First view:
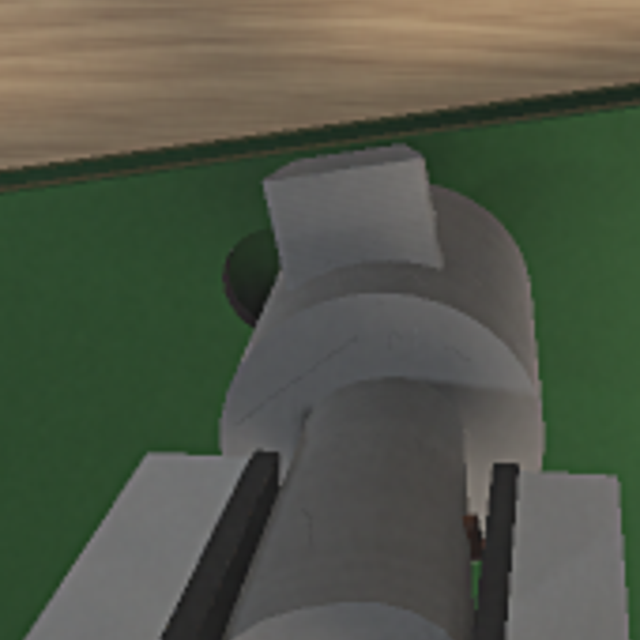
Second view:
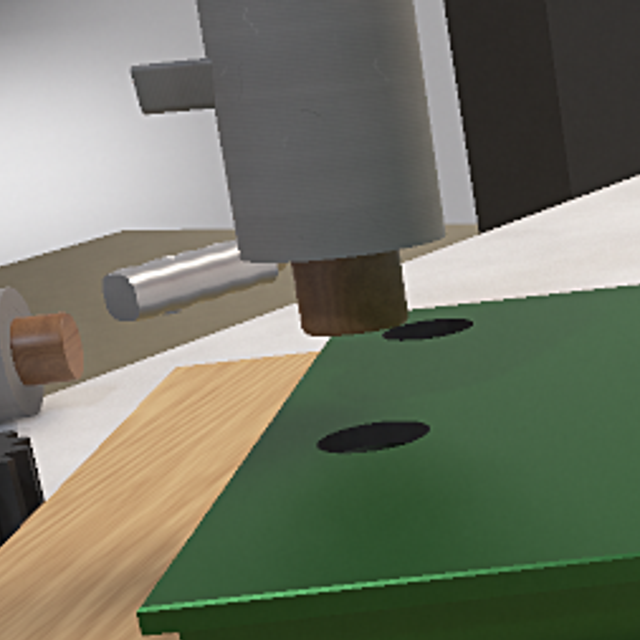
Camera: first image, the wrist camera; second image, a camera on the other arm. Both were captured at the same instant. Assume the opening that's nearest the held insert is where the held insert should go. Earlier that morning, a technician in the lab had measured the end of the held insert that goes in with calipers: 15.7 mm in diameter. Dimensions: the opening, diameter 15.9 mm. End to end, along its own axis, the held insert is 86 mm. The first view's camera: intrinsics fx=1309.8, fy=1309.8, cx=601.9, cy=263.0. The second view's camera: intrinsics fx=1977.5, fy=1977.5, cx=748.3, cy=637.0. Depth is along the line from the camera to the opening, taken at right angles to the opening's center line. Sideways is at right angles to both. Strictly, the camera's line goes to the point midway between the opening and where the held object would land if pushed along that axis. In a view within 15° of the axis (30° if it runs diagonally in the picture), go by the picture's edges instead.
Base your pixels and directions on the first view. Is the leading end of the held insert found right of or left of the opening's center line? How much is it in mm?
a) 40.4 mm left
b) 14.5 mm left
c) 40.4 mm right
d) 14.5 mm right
d
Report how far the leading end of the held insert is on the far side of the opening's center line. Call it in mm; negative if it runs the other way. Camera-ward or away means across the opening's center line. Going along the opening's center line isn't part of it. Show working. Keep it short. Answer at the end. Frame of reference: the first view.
The first view: leading end at [411, 268], opening at [281, 282]
The second view: leading end at [356, 327], opening at [373, 436]
Let g be the gap along the axis, d the offset away from the first view's camera, and s the offset to the right in the first view
s ≈ 14.5 mm
In the first view it looks -9.8 mm out along the axis: 0.4 g + 0.91 d - 0.09 s = -9.8
In the second view it looks 16.3 mm out along the axis: 0.97 g - 0.18 d + 0.17 s = 16.3
Solving: g = 11.6 mm, d = -14.4 mm
Answer: -14.4
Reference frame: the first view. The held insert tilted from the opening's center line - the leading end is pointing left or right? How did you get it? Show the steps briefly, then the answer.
Leading end at [411, 268]
50 mm back along its center line: [382, 451]
If it were straight, that would be at [349, 449]
The difference has a component of 31.0 px right
At about 10.95 px/mm, that's 31.0 / 10.95 = 2.8 mm
Its rear end leans asin(2.8 / 50) = 3° that way, so its leading end points left
Answer: left
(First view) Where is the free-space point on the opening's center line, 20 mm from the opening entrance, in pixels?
[247, 338]
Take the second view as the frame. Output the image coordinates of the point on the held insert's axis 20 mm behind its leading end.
[334, 189]
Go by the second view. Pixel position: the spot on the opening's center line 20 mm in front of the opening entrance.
[348, 295]
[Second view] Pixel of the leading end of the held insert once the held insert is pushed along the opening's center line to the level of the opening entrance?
[369, 403]
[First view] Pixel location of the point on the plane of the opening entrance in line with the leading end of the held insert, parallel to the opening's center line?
[421, 240]
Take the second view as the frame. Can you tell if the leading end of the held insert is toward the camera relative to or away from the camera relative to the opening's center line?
away
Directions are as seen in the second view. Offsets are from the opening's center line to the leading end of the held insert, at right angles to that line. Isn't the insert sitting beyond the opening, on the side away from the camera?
Yes
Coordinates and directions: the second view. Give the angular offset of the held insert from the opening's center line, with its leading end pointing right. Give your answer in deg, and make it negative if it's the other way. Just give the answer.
-1
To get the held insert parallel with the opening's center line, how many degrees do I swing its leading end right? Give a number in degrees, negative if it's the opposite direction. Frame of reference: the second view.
1
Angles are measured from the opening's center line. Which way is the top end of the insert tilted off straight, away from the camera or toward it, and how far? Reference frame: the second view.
Away from the camera, 3 degrees
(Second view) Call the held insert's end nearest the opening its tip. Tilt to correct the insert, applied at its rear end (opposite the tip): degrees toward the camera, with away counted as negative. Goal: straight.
3°
